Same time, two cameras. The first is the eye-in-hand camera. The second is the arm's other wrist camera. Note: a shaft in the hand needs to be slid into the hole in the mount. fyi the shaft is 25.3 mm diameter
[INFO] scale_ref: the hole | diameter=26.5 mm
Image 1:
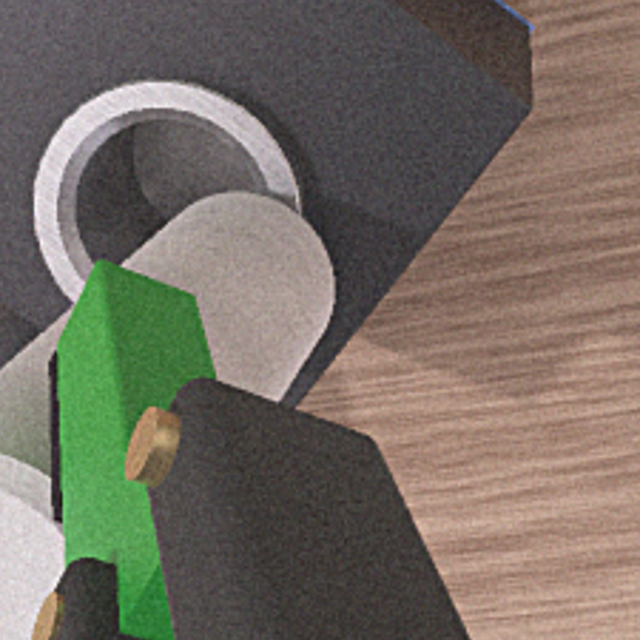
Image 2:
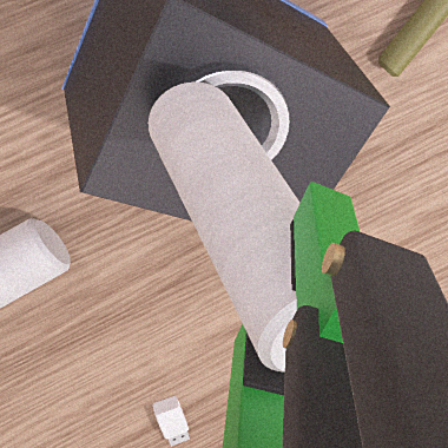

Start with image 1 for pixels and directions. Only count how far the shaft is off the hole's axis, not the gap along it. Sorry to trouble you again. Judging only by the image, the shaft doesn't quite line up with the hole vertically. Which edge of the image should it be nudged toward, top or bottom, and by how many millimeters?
Top, 7.1 mm
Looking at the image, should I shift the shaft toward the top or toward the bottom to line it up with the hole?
Shift it toward the top of the image.
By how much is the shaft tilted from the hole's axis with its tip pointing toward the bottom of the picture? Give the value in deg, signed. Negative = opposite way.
1
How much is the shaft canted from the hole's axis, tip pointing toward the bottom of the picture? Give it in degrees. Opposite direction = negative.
1
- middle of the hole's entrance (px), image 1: x=164, y=220
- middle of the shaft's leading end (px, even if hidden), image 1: x=246, y=280
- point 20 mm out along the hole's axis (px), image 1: x=130, y=264
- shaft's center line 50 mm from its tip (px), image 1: x=127, y=418
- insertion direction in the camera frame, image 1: [0.16, -0.44, 0.88]
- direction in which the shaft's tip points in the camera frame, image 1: [0.25, -0.43, 0.87]
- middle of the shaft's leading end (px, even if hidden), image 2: x=191, y=119
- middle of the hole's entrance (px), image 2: x=231, y=128
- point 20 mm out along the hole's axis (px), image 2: x=248, y=165
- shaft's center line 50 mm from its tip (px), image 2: x=251, y=223
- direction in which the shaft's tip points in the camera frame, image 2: [-0.47, -0.67, 0.58]
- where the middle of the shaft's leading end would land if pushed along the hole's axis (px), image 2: x=189, y=115
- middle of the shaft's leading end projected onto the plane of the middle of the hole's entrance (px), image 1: x=249, y=275
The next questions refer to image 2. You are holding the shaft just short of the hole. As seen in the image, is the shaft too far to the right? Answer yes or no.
No
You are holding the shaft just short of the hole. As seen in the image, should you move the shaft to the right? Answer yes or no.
Yes
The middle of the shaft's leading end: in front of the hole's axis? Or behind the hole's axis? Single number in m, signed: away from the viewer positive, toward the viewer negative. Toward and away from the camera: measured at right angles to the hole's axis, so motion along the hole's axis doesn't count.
-0.0093
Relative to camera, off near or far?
Near
